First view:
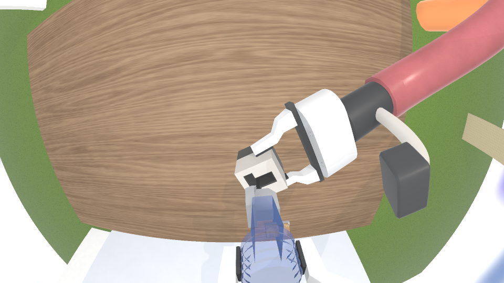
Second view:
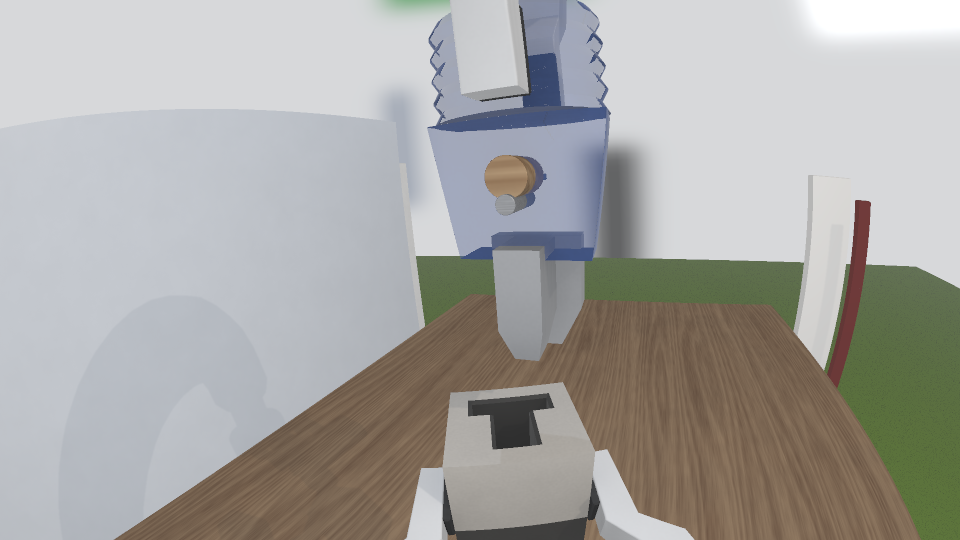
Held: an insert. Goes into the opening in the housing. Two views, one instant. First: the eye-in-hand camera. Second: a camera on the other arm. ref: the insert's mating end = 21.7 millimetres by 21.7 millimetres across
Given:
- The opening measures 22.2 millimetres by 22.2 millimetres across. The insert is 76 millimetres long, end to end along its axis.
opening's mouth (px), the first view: (261,181)
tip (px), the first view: (260,191)
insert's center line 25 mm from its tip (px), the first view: (263,214)
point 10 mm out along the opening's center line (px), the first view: (262,188)
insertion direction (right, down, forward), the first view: [0.02, -0.41, 0.91]
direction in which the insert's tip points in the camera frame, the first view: [-0.05, -0.38, 0.92]
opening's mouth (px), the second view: (512,419)
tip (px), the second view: (533,347)
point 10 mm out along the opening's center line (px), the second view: (511,388)
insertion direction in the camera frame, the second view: [0.08, 0.98, 0.19]
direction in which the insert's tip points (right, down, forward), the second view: [0.08, 0.96, 0.26]
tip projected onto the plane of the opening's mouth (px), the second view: (535,419)
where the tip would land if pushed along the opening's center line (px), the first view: (259,176)

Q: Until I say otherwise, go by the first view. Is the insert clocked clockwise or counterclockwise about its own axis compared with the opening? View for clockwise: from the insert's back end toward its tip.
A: clockwise

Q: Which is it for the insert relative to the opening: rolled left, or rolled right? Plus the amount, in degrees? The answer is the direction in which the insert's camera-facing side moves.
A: 24° right

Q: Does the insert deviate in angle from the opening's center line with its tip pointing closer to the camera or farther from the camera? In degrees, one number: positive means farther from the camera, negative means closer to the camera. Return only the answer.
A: +1

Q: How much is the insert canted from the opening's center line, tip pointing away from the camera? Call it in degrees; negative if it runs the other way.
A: +1

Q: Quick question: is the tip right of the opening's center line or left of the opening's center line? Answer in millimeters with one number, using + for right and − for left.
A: -1.6

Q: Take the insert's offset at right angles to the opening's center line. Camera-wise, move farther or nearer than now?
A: Farther

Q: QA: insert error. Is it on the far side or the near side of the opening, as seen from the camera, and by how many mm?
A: Near side, 6.0 mm

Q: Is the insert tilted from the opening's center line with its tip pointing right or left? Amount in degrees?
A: 4° left

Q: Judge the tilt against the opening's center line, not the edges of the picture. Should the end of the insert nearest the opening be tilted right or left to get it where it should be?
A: right

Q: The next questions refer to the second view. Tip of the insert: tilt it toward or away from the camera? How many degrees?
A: Toward, 4°

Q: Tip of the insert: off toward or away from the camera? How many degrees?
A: Away, 4°
